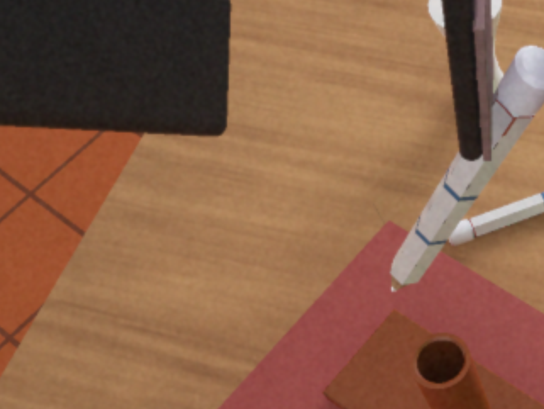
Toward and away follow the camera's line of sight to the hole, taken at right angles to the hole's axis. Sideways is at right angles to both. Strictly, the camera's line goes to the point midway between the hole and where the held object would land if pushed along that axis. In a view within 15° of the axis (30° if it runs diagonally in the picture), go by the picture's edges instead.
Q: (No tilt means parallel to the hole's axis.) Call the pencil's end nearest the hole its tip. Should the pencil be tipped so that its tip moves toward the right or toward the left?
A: Its tip should move toward the right.
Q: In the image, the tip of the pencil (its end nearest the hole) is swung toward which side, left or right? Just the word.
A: left
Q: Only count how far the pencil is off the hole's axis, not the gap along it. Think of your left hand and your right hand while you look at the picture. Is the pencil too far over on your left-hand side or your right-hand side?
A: It's too far over on the left-hand side.
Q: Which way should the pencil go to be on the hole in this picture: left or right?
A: right
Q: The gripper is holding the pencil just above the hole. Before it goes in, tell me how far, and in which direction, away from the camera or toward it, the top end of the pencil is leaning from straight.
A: 17.5 degrees, toward the camera
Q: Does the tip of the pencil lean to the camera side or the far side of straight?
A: It leans to the far side, by 17.5°.
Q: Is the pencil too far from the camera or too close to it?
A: Too far from the camera, by 23.0 mm.
